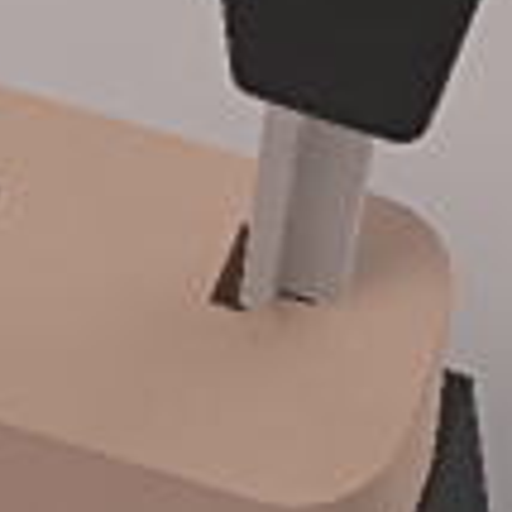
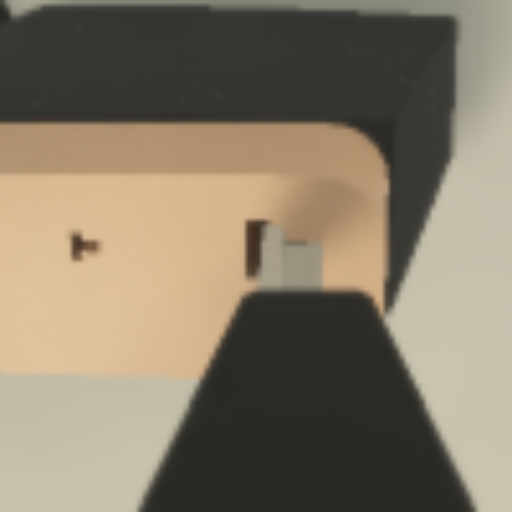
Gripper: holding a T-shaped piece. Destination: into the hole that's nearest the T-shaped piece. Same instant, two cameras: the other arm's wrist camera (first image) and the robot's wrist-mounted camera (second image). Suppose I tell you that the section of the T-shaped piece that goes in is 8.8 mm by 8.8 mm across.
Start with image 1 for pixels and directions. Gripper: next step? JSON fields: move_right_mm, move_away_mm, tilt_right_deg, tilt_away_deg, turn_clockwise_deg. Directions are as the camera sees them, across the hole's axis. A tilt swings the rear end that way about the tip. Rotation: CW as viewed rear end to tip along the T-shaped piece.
{"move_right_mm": -2.5, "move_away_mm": 0.8, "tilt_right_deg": -4, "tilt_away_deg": 2, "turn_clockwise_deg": 0}
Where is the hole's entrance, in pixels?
[272, 275]
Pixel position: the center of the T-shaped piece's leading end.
[299, 281]
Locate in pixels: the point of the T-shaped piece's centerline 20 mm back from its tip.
[318, 164]
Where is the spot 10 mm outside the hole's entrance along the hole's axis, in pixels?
[273, 216]
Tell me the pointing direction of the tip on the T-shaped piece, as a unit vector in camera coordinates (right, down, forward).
[-0.12, 0.56, 0.82]
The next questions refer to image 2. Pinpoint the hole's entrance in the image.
[276, 250]
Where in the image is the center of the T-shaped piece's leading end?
[292, 252]
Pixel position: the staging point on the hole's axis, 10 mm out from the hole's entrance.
[269, 274]
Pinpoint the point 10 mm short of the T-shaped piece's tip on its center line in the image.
[292, 277]
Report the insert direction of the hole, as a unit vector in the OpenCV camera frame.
[0.07, -0.48, 0.88]
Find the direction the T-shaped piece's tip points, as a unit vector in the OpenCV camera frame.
[0.00, -0.48, 0.88]
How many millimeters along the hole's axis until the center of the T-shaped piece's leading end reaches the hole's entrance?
0.5 mm
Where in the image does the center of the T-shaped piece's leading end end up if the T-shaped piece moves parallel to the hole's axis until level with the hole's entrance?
[293, 250]
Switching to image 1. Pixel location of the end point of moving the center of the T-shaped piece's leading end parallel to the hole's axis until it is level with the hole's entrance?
[299, 284]
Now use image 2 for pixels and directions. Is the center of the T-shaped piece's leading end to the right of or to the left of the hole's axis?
right
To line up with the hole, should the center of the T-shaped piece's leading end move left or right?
left
